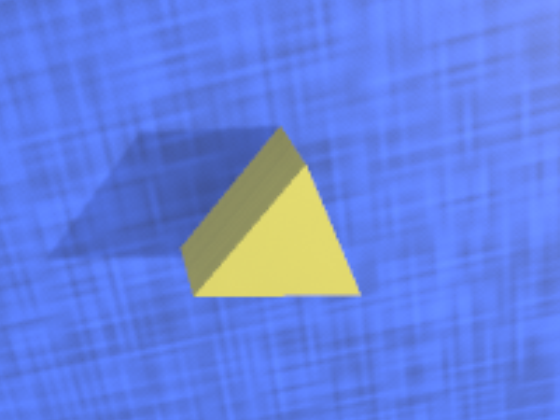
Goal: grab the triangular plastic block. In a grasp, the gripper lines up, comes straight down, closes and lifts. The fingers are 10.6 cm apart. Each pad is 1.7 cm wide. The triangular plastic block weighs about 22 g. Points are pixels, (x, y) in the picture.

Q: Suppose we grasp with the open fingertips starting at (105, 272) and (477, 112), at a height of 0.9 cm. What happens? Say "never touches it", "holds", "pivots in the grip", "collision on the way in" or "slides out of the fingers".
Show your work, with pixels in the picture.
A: Way in: clear.
The fingers overlap it by 2.3 cm from their tips.
Width at the pads: 3.8 cm
Once gripped, the pads press on it head-on.
Weight: about 22 g
Center of mass: (274, 230), 0.7 cm horizontally from the middle of where it's gripped
The pads can hold that.
Answer: holds
